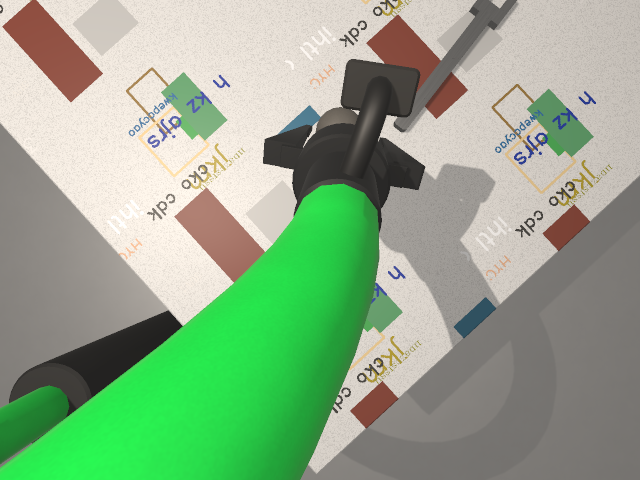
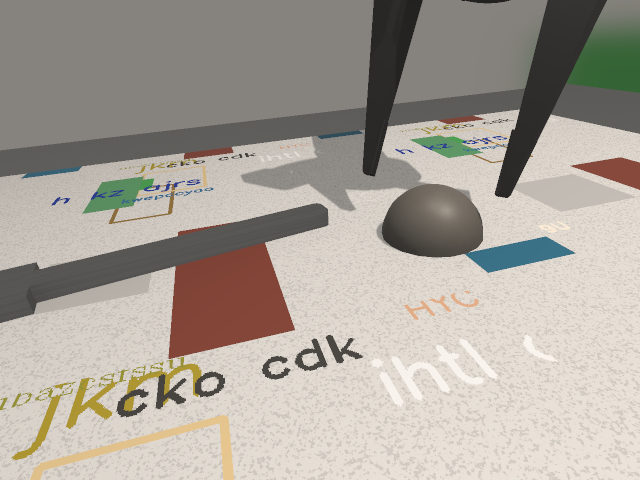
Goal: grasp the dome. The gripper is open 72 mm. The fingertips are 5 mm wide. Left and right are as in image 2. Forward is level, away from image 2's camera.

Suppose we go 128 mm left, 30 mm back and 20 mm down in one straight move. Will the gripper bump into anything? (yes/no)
yes
